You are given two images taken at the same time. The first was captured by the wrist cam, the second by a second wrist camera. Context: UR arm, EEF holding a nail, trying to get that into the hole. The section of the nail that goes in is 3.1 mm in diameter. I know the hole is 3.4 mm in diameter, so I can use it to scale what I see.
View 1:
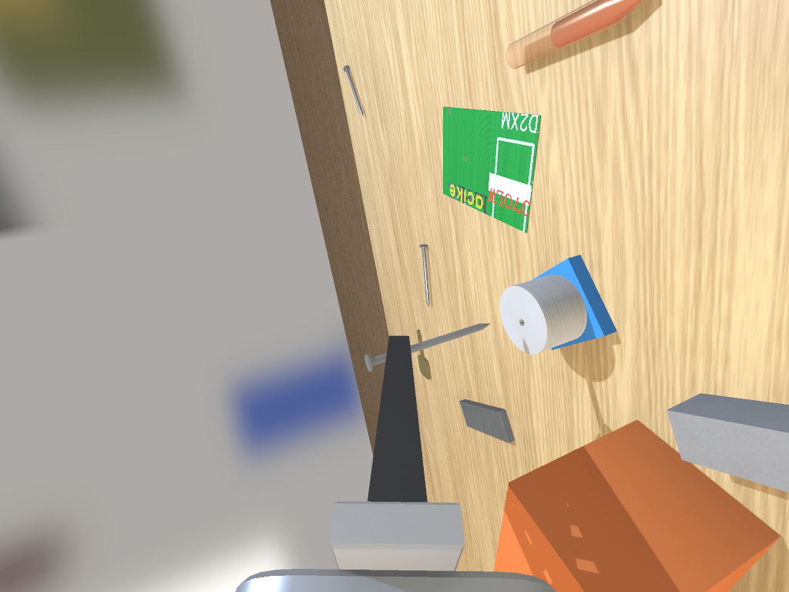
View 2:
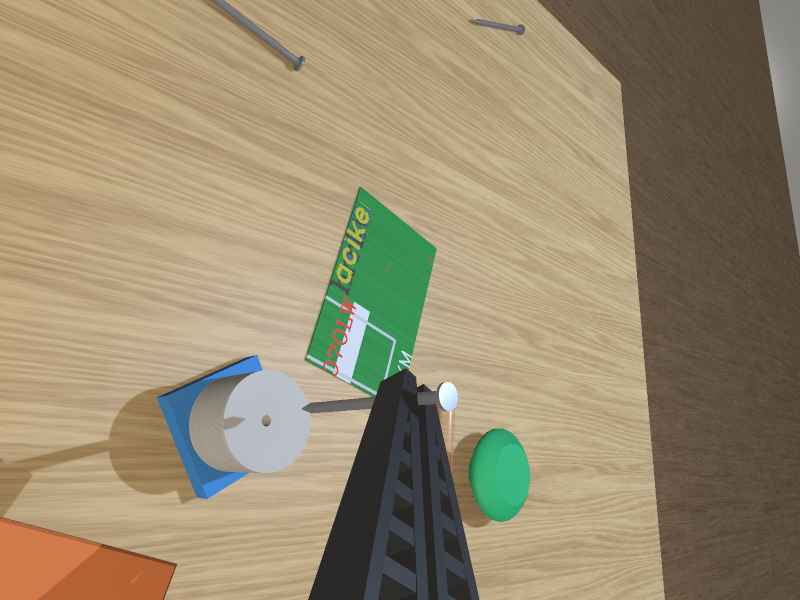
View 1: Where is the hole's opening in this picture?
(521, 322)

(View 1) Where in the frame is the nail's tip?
(489, 323)

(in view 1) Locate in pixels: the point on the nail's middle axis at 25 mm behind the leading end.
(439, 340)

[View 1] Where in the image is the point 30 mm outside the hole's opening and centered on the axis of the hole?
(463, 342)

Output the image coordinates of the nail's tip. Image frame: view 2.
(302, 408)

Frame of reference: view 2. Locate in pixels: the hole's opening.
(266, 420)

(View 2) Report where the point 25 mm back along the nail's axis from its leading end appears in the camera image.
(358, 404)

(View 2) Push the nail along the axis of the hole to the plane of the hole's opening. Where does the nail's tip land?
(274, 411)

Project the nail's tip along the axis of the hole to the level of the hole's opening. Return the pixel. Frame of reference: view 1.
(516, 314)

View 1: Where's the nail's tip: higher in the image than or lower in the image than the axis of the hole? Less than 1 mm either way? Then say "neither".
Higher

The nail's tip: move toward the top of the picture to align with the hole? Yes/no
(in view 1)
No

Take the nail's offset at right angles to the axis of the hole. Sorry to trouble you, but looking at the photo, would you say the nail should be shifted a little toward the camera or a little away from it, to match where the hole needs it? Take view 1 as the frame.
toward

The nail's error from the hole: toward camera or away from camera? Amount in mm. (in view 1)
Away from camera, 1.6 mm.

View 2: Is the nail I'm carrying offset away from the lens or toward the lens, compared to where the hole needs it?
It's offset away from the lens.

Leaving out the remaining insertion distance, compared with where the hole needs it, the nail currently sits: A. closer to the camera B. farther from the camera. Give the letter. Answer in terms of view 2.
B
